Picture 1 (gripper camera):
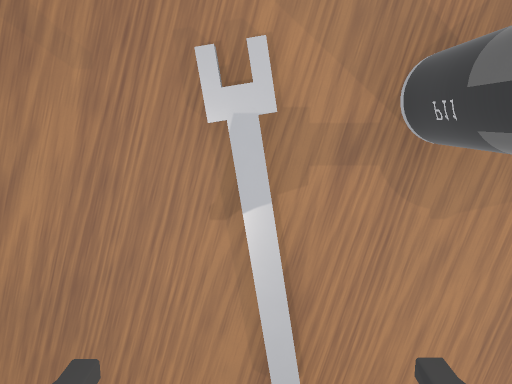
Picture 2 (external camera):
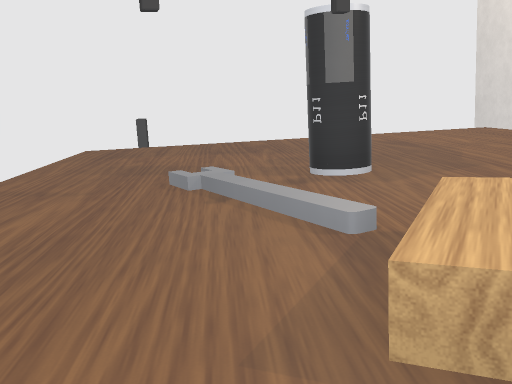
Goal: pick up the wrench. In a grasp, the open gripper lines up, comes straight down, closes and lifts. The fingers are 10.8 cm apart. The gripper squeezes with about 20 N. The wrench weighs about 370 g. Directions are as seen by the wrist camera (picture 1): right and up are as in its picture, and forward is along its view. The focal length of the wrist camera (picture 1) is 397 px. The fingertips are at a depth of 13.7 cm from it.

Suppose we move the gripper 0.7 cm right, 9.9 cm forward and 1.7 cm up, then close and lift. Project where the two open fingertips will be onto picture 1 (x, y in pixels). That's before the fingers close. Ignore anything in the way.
(177, 266) and (360, 265)

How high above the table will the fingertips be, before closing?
1.4 cm

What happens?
The fingers miss it, and close on air.
